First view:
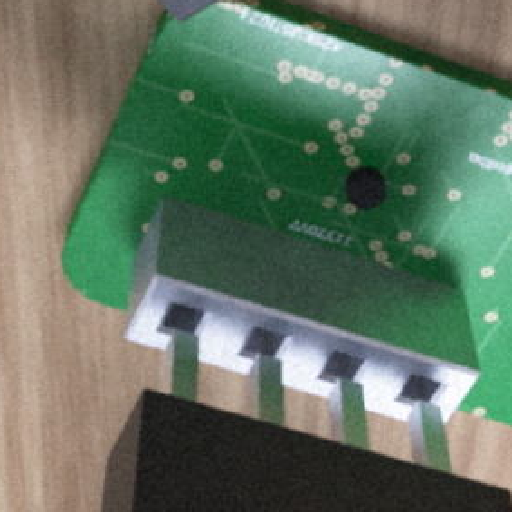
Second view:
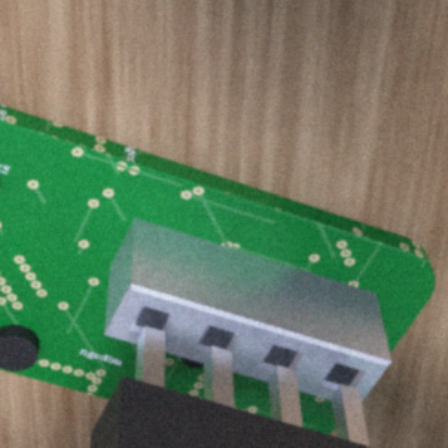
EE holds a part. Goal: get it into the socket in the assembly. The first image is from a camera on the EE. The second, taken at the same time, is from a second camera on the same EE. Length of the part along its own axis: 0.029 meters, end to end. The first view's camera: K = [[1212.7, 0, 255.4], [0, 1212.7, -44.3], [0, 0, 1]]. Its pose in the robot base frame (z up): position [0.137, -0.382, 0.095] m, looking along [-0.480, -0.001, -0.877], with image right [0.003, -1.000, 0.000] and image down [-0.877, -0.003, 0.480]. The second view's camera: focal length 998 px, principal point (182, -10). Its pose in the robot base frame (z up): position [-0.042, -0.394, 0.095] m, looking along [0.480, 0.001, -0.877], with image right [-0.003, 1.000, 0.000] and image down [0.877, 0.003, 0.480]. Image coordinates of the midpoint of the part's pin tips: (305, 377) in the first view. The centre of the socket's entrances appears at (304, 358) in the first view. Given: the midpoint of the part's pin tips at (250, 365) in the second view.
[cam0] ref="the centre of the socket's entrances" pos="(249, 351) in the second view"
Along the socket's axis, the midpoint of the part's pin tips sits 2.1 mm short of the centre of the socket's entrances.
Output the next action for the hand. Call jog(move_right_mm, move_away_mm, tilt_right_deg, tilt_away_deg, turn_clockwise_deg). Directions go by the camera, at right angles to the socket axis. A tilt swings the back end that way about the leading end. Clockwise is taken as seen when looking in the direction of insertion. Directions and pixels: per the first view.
jog(-0.1, -0.1, 0, 0, 0)
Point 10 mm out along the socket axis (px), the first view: (308, 448)
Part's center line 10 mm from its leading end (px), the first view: (310, 470)
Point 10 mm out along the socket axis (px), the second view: (255, 426)
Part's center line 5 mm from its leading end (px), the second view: (252, 402)
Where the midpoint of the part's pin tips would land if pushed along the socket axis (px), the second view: (249, 350)
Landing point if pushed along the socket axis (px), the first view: (305, 359)
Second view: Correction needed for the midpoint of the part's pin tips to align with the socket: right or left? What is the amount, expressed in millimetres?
0.1 mm right
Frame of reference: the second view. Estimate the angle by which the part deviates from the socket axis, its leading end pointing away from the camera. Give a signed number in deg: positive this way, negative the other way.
0.1
